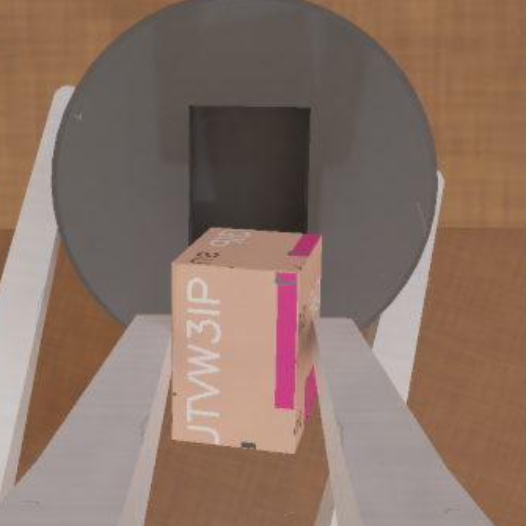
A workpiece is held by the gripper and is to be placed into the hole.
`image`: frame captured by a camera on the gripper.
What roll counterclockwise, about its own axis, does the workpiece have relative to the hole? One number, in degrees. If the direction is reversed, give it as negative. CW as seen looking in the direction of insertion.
0
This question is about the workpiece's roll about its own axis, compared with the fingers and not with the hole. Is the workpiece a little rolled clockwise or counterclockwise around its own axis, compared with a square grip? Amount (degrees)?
0 degrees
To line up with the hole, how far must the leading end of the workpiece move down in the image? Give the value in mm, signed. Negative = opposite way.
-16.7
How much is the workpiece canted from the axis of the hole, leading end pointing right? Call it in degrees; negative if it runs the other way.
+12
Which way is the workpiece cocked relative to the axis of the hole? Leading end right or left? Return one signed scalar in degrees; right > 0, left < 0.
+12
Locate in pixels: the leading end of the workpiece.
x=264, y=310
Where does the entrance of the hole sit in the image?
x=248, y=190
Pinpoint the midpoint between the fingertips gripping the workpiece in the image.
x=243, y=328
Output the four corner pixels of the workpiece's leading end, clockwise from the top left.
x=211, y=227, x=322, y=234, x=317, y=393, x=209, y=382
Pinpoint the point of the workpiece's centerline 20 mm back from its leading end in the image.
x=235, y=354
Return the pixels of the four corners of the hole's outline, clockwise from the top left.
x=189, y=105, x=310, y=107, x=306, y=272, x=188, y=270
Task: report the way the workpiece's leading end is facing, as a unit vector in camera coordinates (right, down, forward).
[0.23, -0.16, 0.96]
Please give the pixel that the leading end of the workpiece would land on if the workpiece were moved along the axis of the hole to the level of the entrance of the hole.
x=263, y=286
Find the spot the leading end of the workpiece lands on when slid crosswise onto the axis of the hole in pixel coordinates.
x=248, y=206
